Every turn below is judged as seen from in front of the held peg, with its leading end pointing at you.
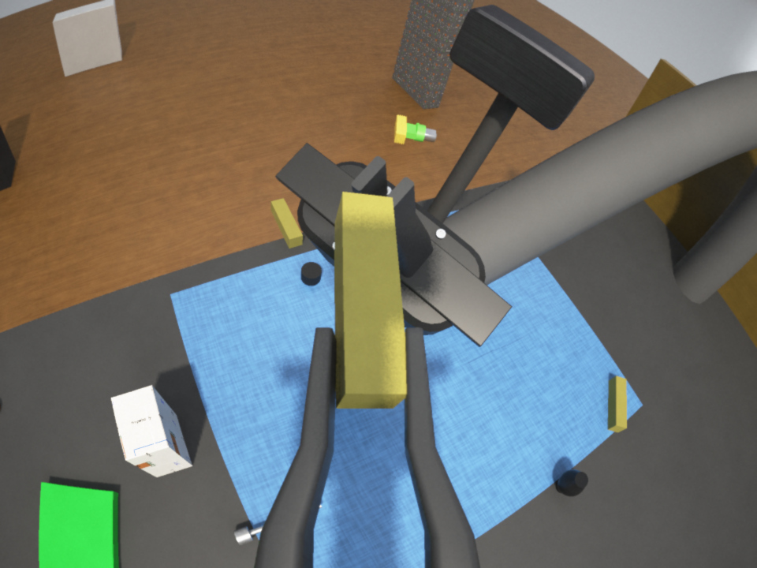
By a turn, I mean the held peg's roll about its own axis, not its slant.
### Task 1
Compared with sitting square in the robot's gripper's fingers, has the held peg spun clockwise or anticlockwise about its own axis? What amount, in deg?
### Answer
anticlockwise, 14°
